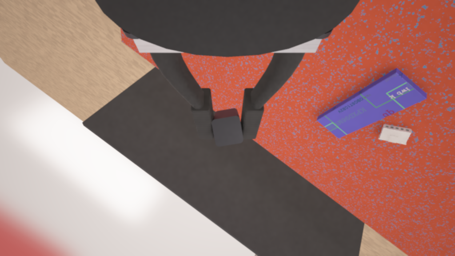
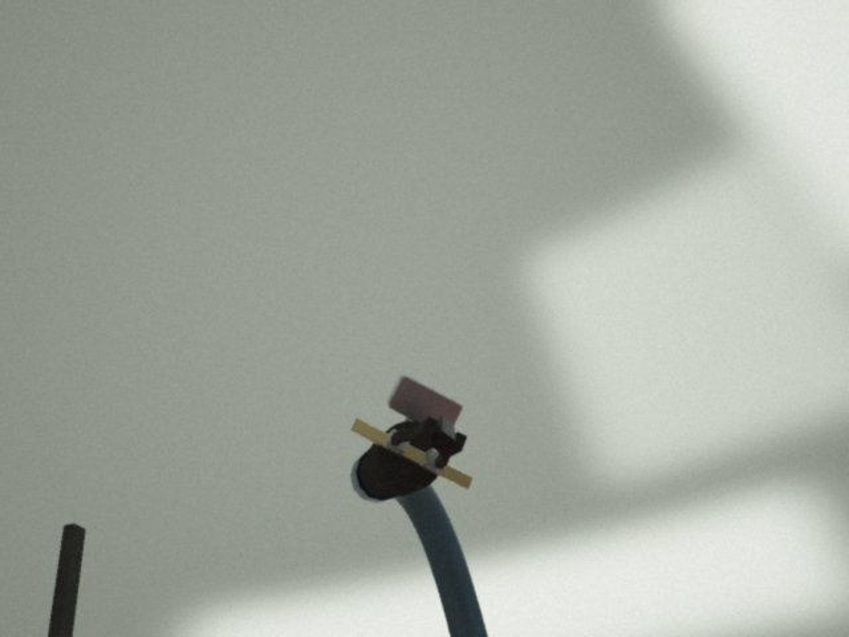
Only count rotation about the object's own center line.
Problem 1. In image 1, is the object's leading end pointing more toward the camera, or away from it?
away
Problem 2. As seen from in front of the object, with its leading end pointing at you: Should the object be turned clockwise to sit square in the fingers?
no
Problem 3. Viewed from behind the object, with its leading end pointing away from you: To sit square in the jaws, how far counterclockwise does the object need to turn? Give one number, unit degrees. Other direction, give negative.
-10
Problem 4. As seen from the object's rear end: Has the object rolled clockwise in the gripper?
no
